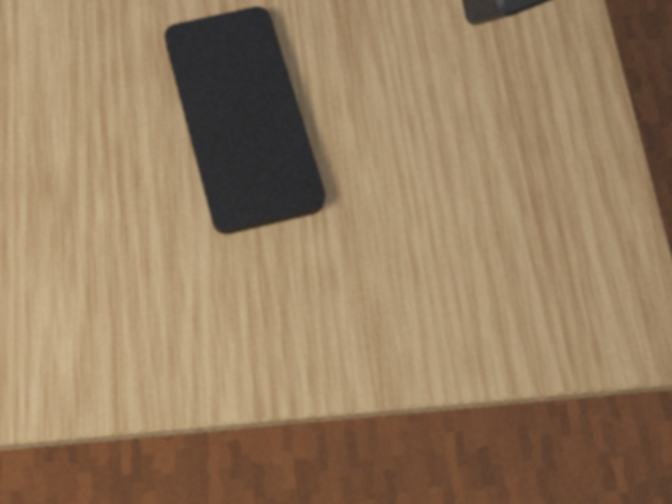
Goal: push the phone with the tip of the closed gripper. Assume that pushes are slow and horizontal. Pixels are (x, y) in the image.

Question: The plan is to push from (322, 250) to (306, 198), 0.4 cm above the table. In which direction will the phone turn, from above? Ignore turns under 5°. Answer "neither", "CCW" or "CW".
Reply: neither
